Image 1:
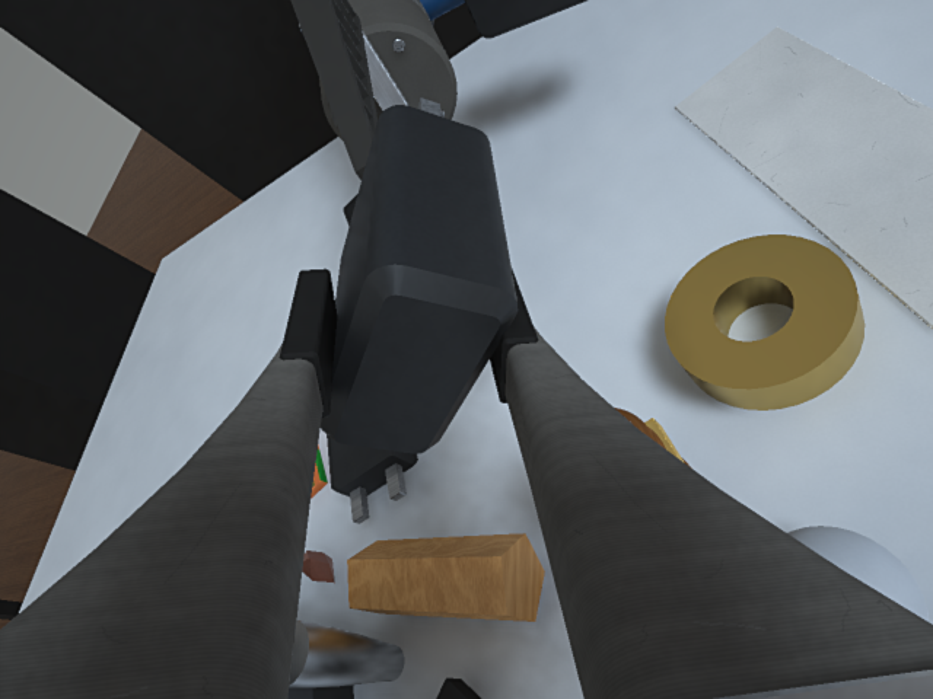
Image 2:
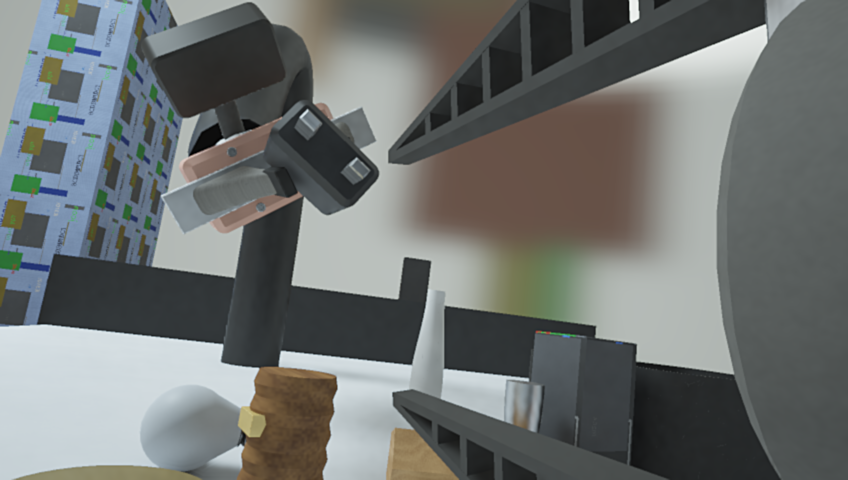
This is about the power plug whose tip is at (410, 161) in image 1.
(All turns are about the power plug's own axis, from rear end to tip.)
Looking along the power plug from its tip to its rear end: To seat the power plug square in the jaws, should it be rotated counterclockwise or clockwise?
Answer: Clockwise
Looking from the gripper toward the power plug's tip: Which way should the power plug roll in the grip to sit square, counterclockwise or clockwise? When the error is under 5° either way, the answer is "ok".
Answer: Counterclockwise
